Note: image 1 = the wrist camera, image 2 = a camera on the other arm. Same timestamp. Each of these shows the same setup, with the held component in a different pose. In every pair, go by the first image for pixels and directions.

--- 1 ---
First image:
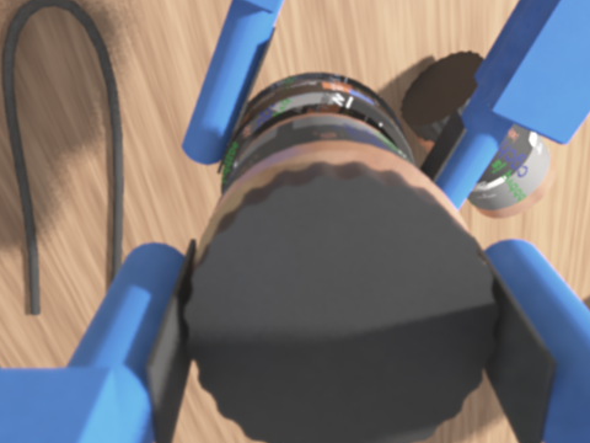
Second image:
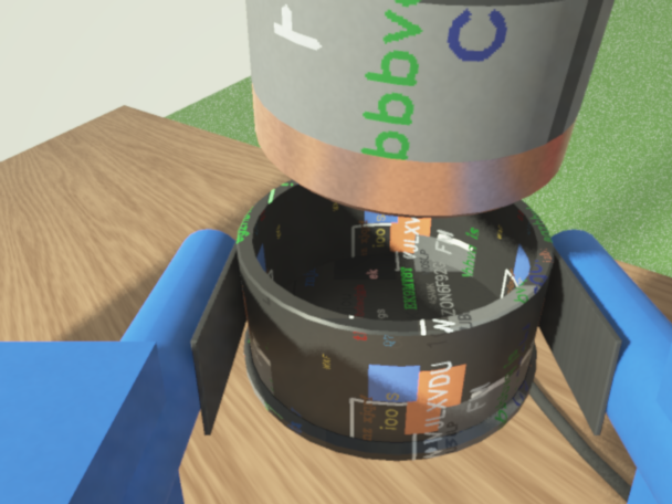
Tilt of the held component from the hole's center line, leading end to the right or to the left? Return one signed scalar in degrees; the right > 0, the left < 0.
-1
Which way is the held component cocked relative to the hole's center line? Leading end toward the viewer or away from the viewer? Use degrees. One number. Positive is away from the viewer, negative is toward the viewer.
6
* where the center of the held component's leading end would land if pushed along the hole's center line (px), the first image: (317, 184)
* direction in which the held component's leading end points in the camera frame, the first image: [0.01, -0.32, 0.95]

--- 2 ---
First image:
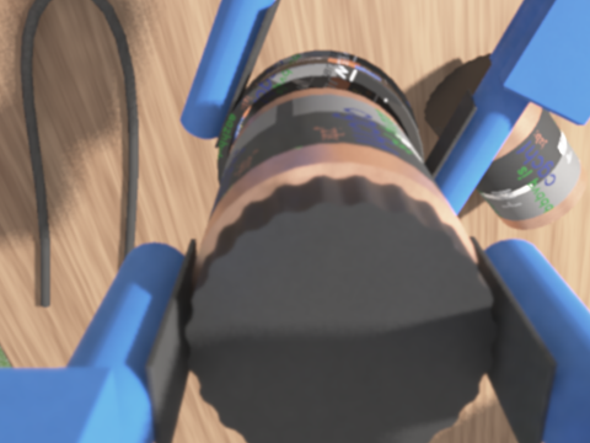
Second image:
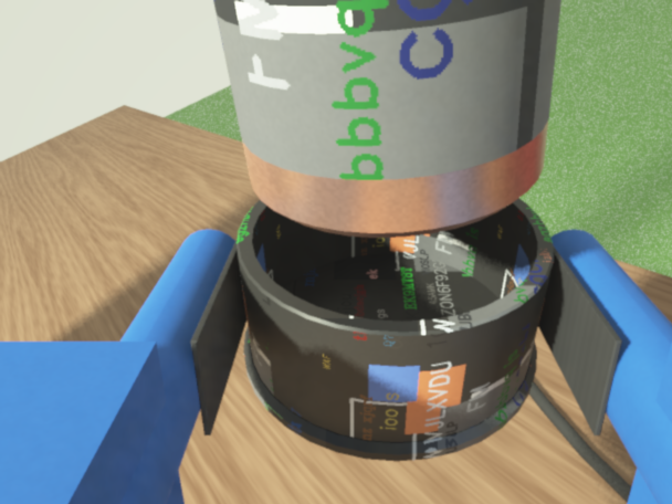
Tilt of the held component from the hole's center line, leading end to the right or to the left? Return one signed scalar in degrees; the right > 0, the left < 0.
-4
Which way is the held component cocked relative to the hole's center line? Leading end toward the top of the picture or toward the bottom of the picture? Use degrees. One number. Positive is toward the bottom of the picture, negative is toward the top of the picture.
-3
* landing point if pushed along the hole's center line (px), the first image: (321, 171)
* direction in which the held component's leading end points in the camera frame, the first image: [0.00, -0.43, 0.90]

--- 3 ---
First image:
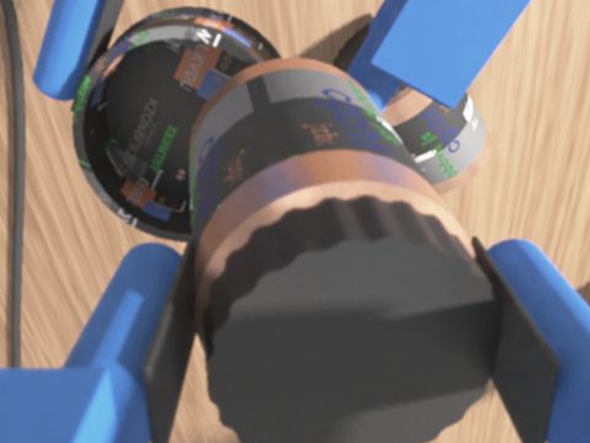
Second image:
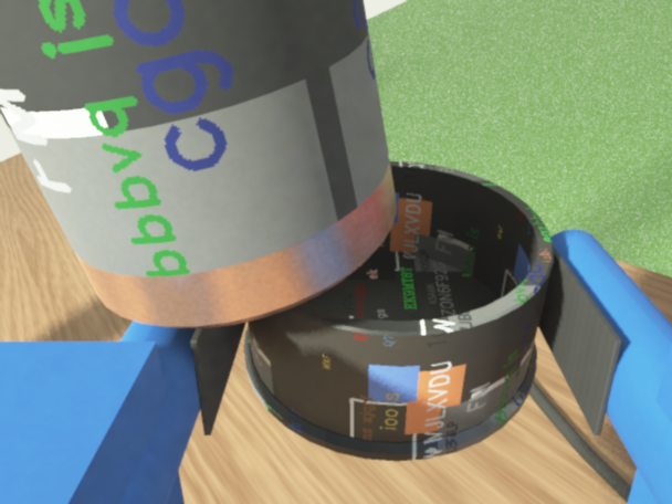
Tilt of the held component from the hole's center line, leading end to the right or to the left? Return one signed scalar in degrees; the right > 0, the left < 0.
-10
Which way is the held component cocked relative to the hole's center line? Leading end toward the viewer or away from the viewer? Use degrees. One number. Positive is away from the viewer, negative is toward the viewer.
-4
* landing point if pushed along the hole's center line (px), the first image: (287, 146)
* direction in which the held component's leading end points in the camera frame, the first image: [-0.14, -0.56, 0.82]

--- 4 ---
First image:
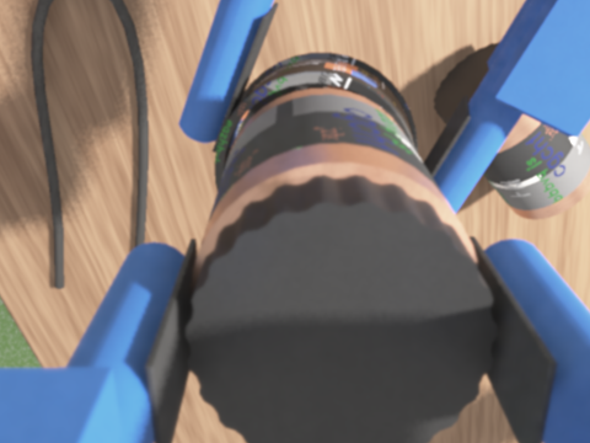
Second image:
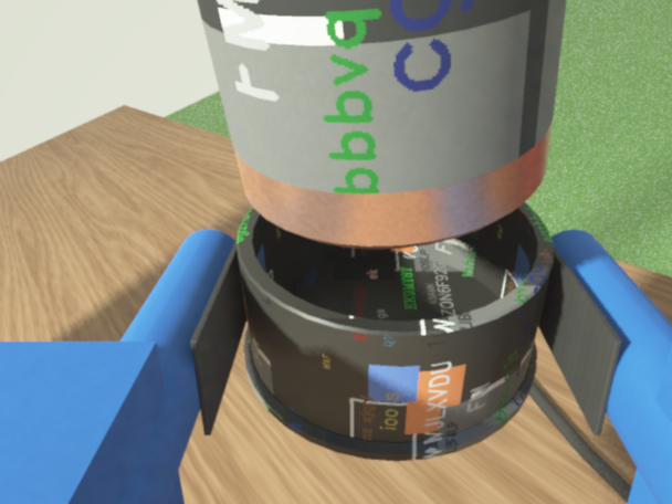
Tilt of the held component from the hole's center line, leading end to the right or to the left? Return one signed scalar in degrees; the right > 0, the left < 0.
-6
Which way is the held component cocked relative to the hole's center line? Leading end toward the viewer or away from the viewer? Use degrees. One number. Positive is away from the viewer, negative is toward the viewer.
1
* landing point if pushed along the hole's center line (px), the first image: (323, 167)
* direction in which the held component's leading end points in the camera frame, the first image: [0.00, -0.43, 0.90]
